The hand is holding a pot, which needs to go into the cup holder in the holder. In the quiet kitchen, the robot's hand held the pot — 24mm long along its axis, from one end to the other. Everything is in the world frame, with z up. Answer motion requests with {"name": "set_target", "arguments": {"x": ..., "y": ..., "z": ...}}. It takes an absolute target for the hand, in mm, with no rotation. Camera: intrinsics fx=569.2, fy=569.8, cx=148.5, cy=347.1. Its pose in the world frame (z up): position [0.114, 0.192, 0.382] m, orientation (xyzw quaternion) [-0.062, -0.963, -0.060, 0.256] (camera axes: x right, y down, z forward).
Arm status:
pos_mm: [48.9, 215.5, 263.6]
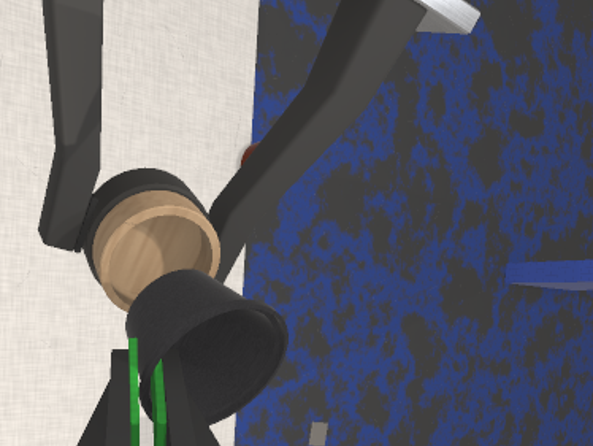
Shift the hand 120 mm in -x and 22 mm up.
{"name": "set_target", "arguments": {"x": -71.1, "y": 215.5, "z": 285.6}}
